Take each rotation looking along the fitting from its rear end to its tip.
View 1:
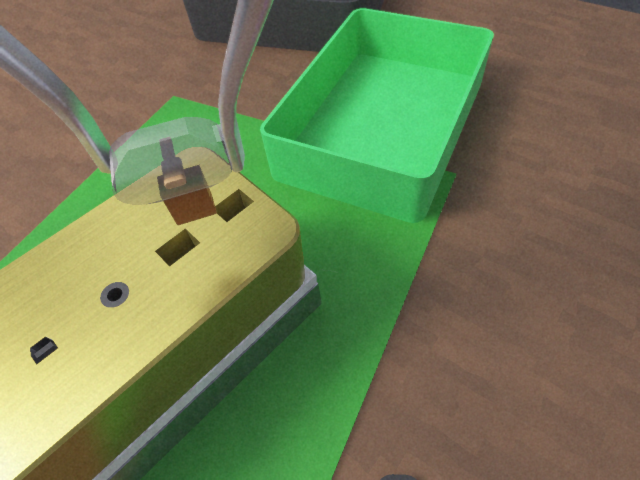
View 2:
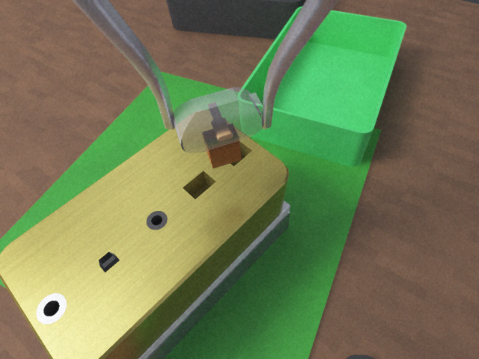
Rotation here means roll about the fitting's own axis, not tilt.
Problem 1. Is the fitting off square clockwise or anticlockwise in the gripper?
anticlockwise
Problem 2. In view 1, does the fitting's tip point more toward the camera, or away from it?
away
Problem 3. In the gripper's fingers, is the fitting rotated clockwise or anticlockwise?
anticlockwise
